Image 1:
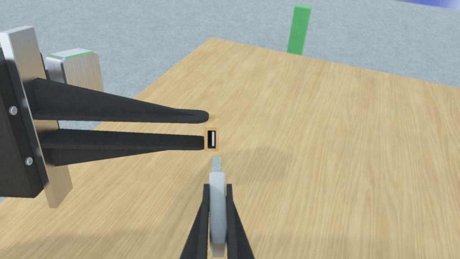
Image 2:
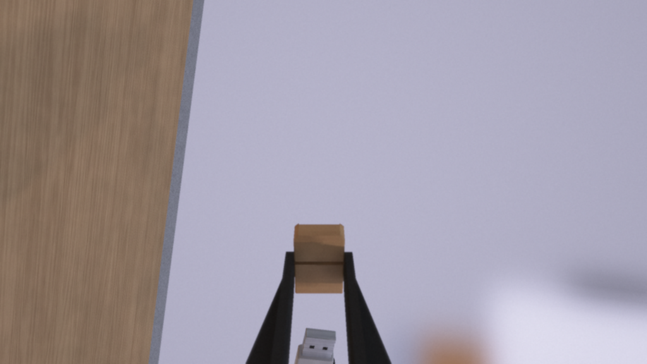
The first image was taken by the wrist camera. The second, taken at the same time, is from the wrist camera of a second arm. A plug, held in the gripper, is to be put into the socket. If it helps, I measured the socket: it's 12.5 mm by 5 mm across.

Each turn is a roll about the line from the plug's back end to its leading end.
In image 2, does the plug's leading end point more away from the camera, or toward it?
Toward
